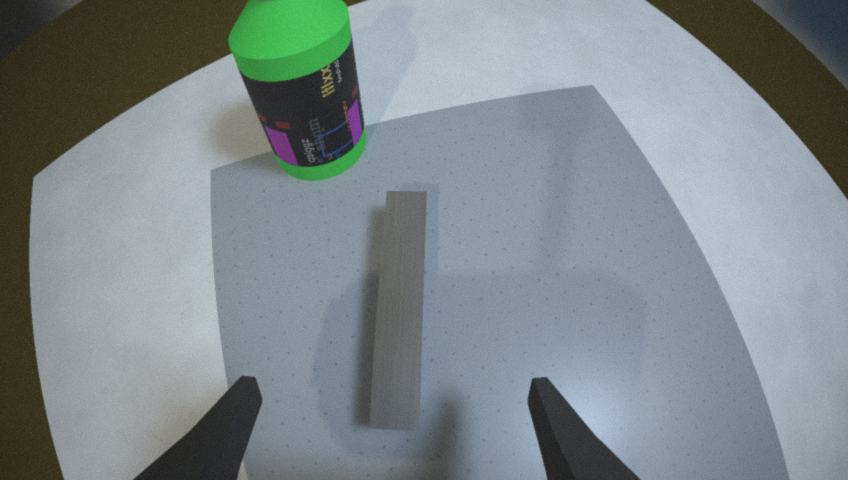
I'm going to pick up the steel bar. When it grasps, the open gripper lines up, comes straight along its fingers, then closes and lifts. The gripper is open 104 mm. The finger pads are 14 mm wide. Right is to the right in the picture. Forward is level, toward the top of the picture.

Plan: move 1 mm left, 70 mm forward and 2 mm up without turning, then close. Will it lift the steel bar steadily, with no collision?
No.

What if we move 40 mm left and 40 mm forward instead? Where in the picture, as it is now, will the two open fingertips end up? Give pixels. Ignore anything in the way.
[190, 288] and [423, 292]
